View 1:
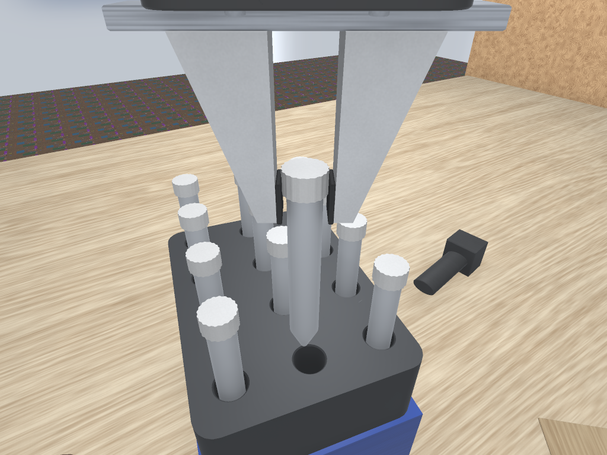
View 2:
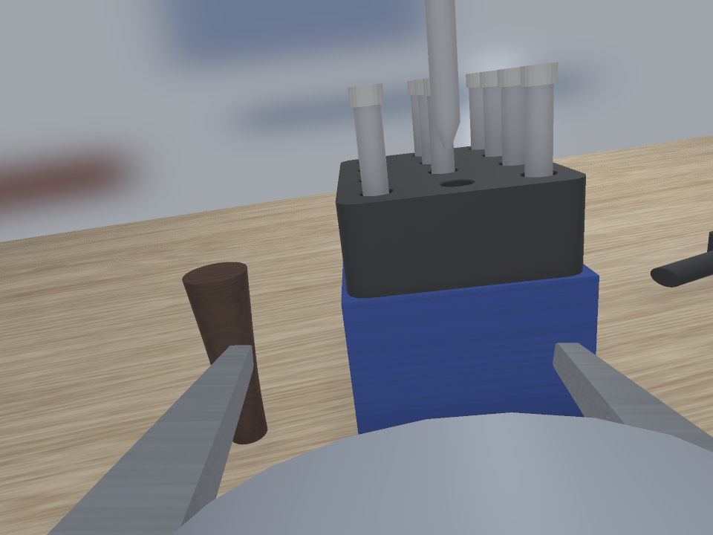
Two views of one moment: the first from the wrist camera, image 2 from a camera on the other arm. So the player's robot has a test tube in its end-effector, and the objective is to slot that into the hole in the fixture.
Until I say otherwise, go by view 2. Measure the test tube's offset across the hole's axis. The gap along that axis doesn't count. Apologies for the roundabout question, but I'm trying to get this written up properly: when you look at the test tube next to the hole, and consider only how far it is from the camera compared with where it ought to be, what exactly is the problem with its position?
It's too close to the camera
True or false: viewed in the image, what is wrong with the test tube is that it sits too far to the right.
False
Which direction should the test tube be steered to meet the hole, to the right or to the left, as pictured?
It should be steered to the right.
